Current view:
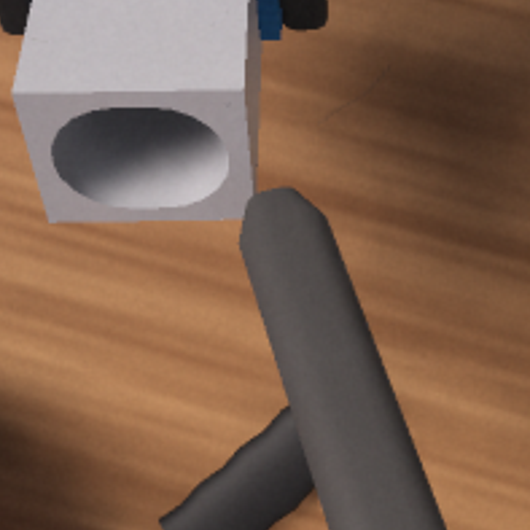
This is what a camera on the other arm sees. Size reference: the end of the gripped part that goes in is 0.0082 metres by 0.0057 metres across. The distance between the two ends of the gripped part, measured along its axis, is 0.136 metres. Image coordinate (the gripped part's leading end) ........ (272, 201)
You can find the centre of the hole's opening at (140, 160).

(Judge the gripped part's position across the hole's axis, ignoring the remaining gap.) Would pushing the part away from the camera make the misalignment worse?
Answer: Yes
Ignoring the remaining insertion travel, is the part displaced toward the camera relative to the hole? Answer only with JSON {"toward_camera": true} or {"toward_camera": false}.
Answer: {"toward_camera": false}
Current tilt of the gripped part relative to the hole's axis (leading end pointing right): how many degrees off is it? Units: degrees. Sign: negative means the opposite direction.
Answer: -15
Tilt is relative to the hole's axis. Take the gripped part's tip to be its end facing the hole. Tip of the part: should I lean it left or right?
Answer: Right.
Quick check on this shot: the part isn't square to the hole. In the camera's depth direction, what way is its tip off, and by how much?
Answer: Away from the camera, 3°
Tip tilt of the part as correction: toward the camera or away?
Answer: As correction, the tip should be tilted 3° toward the camera.
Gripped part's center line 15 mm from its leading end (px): (317, 331)
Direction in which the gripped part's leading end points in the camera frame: [-0.28, -0.72, 0.63]
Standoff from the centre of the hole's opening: 1.7 mm
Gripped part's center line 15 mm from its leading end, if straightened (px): (269, 339)
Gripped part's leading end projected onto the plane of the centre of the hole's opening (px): (272, 188)
